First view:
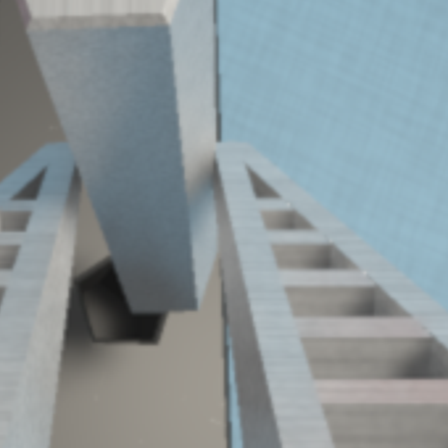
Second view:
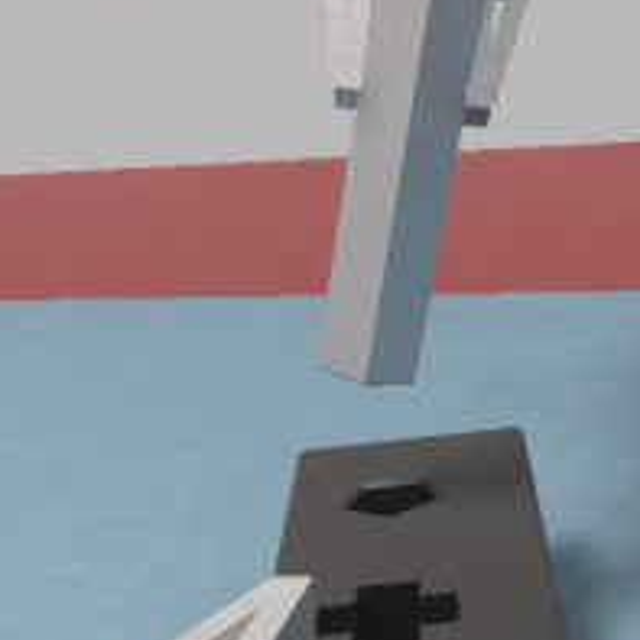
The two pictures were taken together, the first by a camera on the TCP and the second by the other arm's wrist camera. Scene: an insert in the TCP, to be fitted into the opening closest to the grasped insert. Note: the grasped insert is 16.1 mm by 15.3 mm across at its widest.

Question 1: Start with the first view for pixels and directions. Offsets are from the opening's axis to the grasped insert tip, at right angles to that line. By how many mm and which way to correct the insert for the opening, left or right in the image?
1.3 mm left
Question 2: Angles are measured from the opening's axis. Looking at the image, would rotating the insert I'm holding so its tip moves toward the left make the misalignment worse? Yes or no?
No
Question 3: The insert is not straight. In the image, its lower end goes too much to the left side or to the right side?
right
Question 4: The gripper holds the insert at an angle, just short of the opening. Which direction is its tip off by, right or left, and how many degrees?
Right, 17 degrees
